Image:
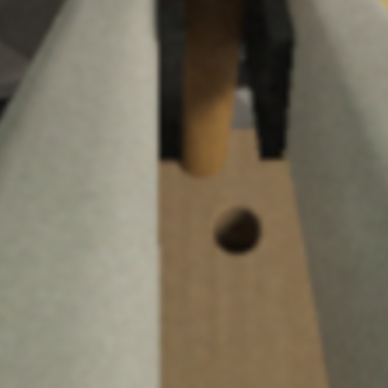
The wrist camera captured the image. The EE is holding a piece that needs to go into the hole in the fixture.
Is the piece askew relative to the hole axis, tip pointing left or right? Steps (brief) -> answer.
Tip at [200, 154]
30 mm back along its center line: [209, 31]
If it were straight, that would be at [179, 56]
The difference has a component of 35.0 px right
At about 8.84 px/mm, that's 35.0 / 8.84 = 4.0 mm
Its back end leans asin(4.0 / 30) = 8° that way, so its tip points left
Answer: left

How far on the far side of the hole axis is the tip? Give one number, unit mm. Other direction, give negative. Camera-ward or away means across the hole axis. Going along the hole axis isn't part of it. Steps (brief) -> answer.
Tip at [200, 154], hole at [236, 229]
Gap along the axis ≈ 29.3 mm
Pushed straight in, it lands at [215, 218]
Its miss has a component of 14.7 px farther from the camera
Scale that way ≈ 5.88 px/mm
Offset = 14.7 / 5.88 = 2.5 mm
Answer: 2.5

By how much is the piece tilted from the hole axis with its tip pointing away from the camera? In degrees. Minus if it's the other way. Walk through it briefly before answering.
If it were straight, the piece would be seen about 22° from end-on
It's seen about 28° from end-on
Its back end leans 28 - 22 = 6° farther from the camera, so its tip points closer to the camera
Answer: -6

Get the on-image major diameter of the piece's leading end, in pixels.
52 px

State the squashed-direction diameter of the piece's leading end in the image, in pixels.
46 px

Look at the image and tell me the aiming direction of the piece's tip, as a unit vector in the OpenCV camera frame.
[0.00, 0.59, 0.81]

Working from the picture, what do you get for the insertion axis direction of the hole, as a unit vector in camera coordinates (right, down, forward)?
[0.11, 0.50, 0.86]
